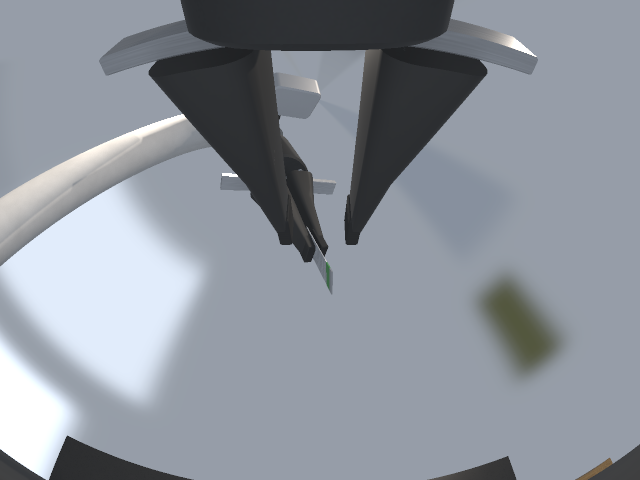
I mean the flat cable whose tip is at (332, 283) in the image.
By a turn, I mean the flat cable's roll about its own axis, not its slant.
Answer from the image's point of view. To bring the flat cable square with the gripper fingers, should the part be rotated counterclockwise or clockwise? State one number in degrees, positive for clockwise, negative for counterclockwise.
+14

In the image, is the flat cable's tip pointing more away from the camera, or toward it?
Toward

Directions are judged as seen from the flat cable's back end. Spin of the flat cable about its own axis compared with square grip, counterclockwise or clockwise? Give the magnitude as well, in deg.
Clockwise, 14 deg

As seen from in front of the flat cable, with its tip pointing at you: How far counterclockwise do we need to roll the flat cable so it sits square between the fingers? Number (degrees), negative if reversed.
-14
